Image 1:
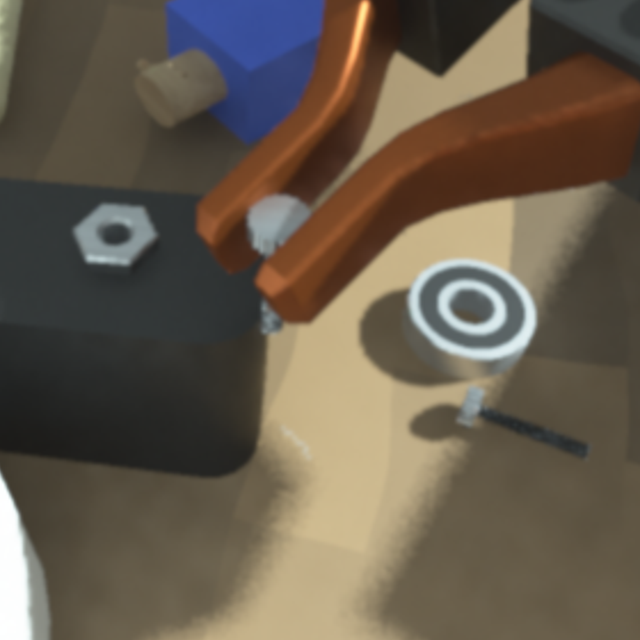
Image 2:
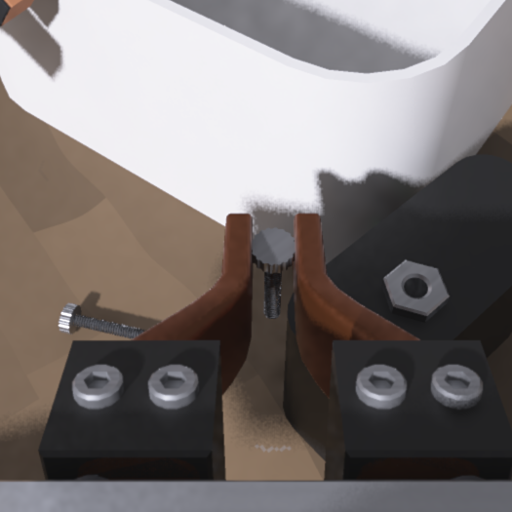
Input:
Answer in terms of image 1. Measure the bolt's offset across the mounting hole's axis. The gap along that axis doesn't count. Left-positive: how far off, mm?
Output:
-20.6 mm
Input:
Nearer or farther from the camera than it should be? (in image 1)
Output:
nearer
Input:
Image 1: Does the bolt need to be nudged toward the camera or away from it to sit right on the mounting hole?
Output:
Away from it
